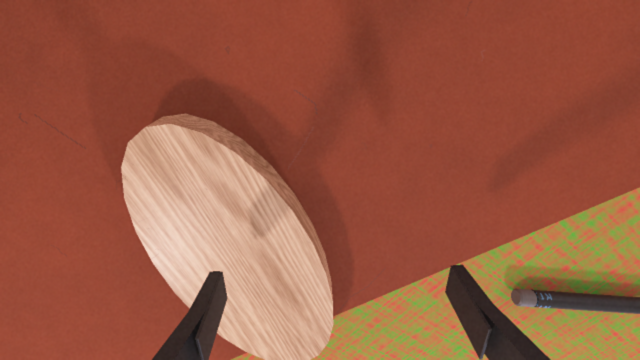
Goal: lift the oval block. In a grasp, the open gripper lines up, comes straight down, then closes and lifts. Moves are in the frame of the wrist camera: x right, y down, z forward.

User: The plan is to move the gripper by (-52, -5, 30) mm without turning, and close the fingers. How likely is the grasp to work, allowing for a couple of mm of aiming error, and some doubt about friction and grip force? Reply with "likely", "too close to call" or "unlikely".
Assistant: likely
